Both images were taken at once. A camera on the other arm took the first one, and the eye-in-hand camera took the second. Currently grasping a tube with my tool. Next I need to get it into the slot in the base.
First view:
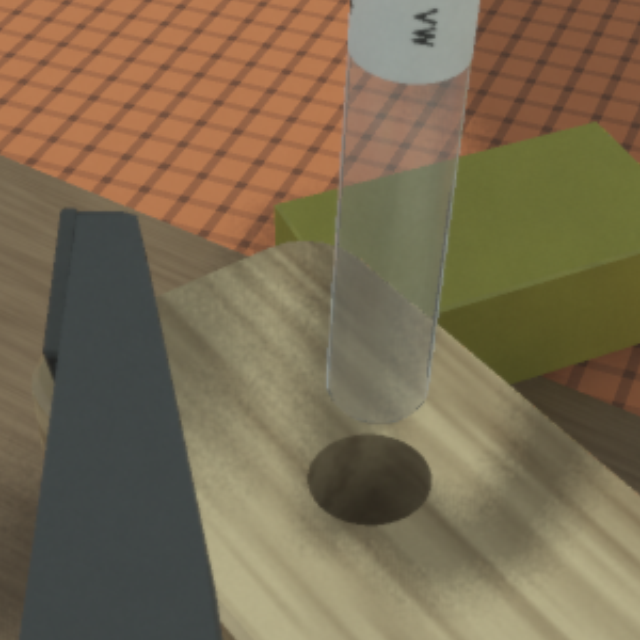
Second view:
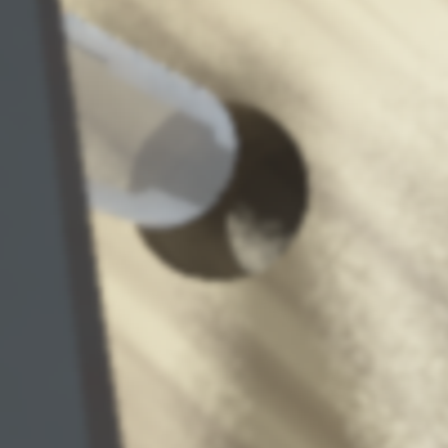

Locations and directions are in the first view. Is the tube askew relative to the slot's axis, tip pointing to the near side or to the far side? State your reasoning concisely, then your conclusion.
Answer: Tip at [376, 389]
50 mm back along its center line: [411, 32]
If it were straight, that would be at [386, 17]
The difference has a component of 13.8 px to the near side
At about 5.2 px/mm, that's 13.8 / 5.2 = 2.7 mm
Its rear end leans asin(2.7 / 50) = 3° that way, so its tip points to the far side
=> far side
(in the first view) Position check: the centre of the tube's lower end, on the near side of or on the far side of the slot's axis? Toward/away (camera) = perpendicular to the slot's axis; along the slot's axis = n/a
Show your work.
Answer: The first view: tip at [376, 389], slot at [369, 478]
The second view: tip at [163, 152], slot at [219, 190]
Let g be the gap along the axis, d the offset away from the first view's camera, and s the offset to the right in the first view
s ≈ 0.6 mm
In the first view it looks 10.5 mm out along the axis: 0.69 g + 0.73 d = 10.5
In the second view it looks -1.5 mm across the axis (down is positive): 0.87 d + 0.5 s = -1.5
Solving: g = 17.4 mm, d = -2.1 mm
=> near side
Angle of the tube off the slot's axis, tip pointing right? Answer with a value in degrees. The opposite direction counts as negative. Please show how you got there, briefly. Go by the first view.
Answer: Tip at [376, 389]
50 mm back along its center line: [411, 32]
If it were straight, that would be at [386, 17]
The difference has a component of 25.1 px right
At about 10.28 px/mm, that's 25.1 / 10.28 = 2.4 mm
Its rear end leans asin(2.4 / 50) = 3° that way, so its tip points left
=> -3
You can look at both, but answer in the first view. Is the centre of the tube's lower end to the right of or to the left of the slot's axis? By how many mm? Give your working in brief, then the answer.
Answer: Tip at [376, 389], slot at [369, 478]
Gap along the axis ≈ 17.3 mm
Pushed straight in, it lands at [374, 490]
Its miss has a component of 4.6 px right
Scale that way ≈ 7.92 px/mm
Offset = 4.6 / 7.92 = 0.6 mm
=> right, 0.6 mm
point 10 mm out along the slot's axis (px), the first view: [371, 421]
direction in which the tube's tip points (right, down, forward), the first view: [-0.07, 0.73, 0.68]
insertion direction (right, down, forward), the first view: [-0.02, 0.77, 0.64]
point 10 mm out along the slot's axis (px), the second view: [194, 182]
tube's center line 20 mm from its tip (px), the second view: [85, 117]
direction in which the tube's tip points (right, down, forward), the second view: [0.06, 0.17, 0.98]
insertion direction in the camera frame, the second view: [0.00, 0.12, 0.99]
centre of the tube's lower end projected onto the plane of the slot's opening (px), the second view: [208, 169]
